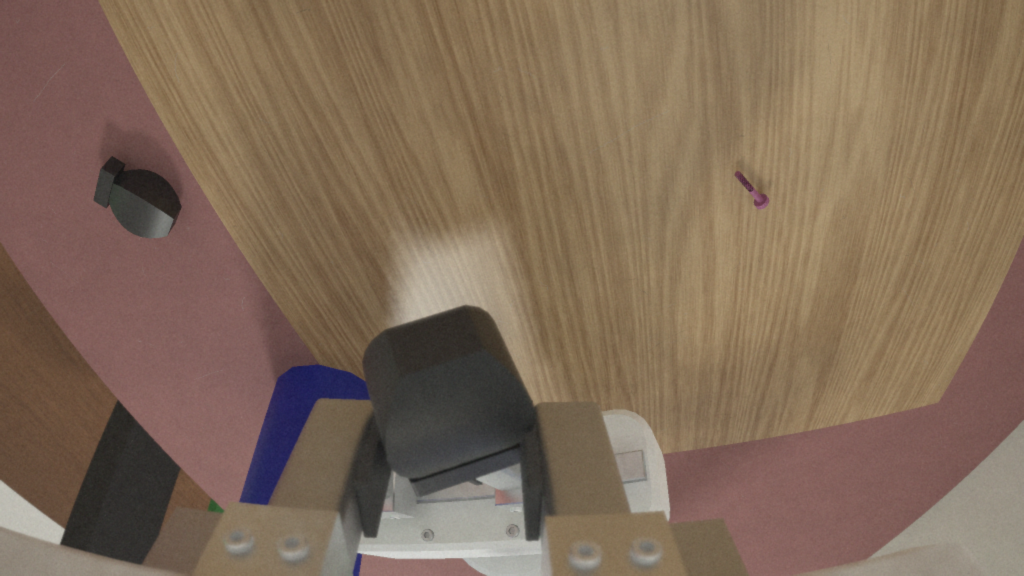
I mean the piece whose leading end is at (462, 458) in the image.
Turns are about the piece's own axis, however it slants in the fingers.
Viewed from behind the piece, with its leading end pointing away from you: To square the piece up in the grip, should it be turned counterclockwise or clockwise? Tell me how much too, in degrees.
clockwise, 20 degrees

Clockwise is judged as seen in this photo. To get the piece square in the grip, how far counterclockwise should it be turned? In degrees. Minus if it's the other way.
-20

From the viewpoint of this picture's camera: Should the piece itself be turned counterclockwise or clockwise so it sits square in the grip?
clockwise

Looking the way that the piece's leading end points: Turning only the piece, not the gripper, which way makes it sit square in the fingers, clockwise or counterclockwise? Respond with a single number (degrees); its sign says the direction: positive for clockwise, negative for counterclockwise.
20
